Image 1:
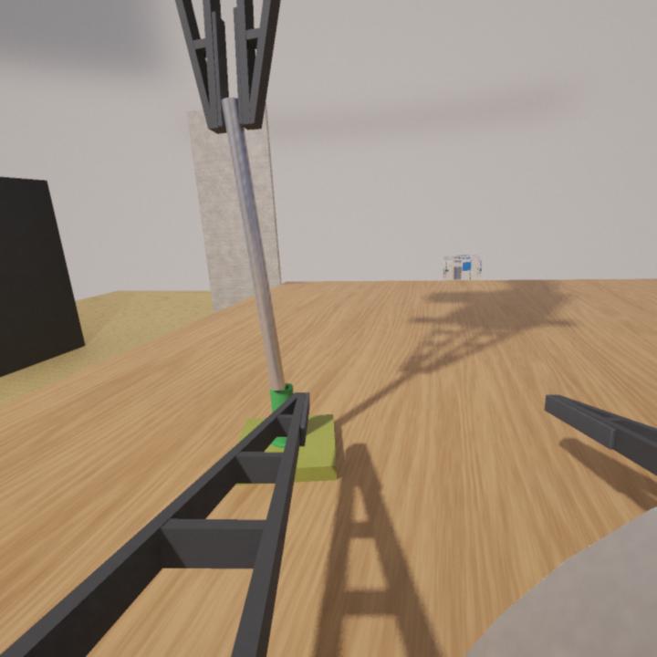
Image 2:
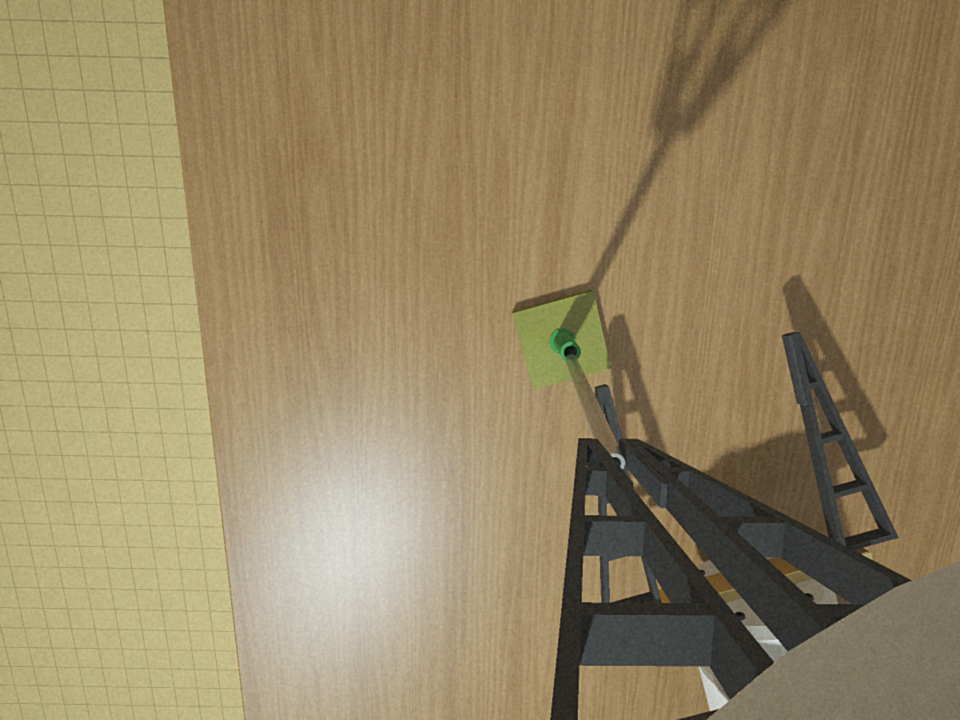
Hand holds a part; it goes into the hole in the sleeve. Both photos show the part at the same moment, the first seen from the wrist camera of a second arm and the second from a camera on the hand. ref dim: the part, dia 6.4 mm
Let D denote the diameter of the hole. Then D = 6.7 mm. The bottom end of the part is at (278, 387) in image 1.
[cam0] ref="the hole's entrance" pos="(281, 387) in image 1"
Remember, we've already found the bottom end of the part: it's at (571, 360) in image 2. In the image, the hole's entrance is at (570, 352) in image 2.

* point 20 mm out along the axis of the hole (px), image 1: (277, 344)
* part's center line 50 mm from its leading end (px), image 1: (259, 273)
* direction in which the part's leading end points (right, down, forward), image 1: [0.12, 0.95, 0.28]
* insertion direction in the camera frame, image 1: [0.05, 0.96, 0.28]
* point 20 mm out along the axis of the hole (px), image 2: (578, 361)
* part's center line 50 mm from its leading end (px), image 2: (585, 393)
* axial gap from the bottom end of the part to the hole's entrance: 1.7 mm
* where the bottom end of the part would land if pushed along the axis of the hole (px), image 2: (570, 359)
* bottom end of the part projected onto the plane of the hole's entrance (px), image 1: (278, 390)
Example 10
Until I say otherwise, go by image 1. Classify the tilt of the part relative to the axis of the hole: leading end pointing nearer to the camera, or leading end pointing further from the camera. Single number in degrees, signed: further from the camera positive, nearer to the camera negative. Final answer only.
0
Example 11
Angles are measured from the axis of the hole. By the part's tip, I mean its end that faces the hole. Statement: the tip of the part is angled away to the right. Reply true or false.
true
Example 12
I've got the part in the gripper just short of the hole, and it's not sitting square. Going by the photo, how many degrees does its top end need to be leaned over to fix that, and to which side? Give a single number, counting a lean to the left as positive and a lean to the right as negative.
-4°
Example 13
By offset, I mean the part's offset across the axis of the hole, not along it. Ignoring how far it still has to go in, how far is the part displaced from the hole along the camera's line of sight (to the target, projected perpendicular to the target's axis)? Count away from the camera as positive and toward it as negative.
-3.6 mm
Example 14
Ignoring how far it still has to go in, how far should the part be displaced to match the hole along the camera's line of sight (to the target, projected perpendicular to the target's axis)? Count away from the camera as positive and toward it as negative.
+3.6 mm
